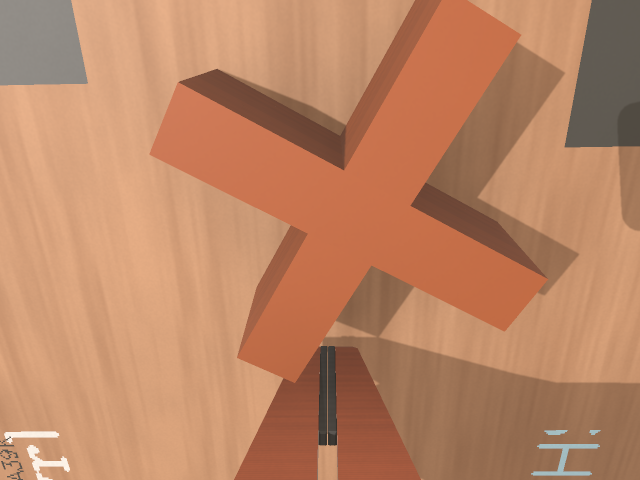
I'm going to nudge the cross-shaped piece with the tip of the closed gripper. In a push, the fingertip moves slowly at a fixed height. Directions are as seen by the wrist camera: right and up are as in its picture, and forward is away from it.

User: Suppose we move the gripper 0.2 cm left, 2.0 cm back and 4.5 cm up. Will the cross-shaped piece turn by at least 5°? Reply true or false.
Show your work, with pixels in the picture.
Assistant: The push goes from (327, 351) to (321, 181).
In the picture, it goes mostly up.
The center of mass is at (354, 194). Projected to the push's height, it's at (352, 183).
The push's line passes left of the center of mass.
Pushing up, left of the center of mass, turns it clockwise.
Answer: true
